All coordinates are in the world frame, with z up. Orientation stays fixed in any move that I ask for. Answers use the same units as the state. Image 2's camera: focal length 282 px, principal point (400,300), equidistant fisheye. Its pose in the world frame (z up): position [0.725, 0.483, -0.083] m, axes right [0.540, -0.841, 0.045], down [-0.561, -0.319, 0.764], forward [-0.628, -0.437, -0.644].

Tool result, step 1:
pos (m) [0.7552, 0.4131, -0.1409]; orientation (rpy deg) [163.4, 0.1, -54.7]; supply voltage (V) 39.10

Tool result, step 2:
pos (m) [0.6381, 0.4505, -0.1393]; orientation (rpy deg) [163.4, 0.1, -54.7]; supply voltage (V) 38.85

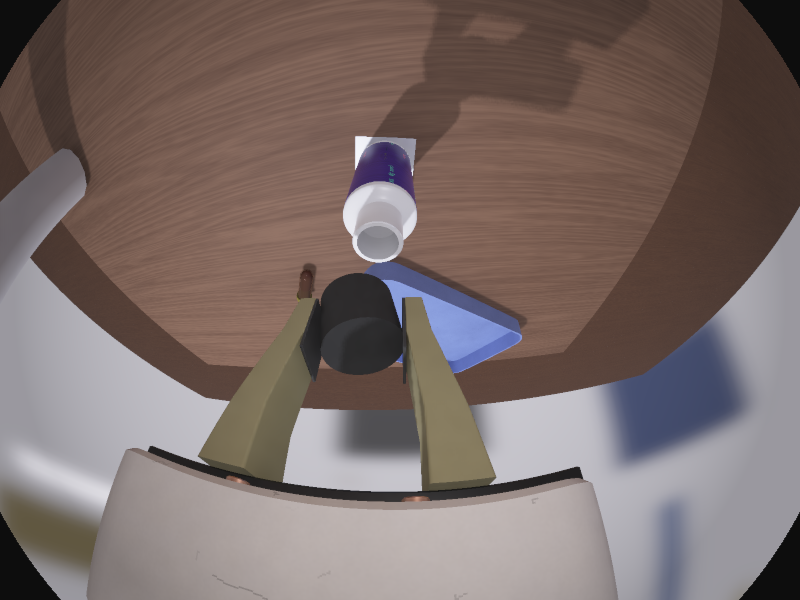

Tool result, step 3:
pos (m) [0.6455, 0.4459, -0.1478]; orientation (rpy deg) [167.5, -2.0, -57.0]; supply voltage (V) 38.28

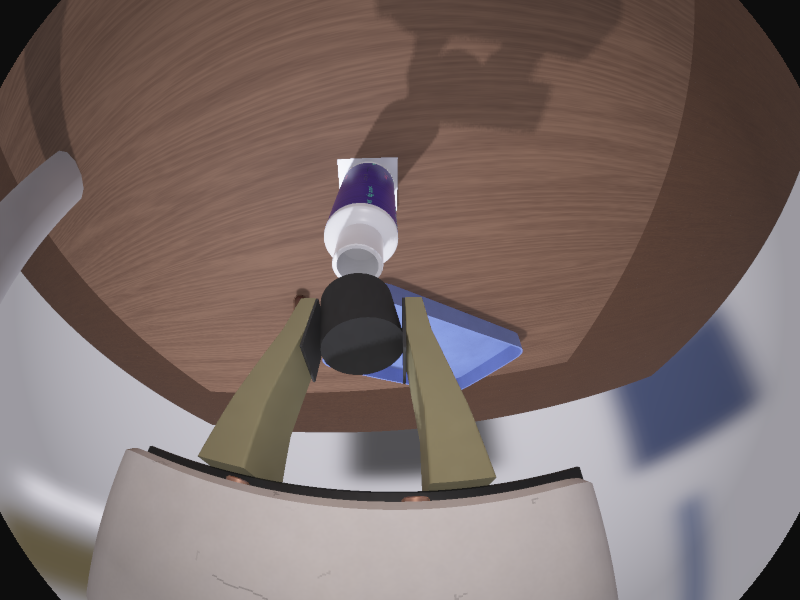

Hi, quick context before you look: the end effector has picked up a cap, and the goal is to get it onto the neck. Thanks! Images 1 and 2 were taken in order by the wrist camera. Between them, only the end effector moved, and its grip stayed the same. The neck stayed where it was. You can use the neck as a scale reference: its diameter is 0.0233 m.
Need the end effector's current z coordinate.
-0.1478 m
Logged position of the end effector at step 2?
[0.6381, 0.4505, -0.1393]
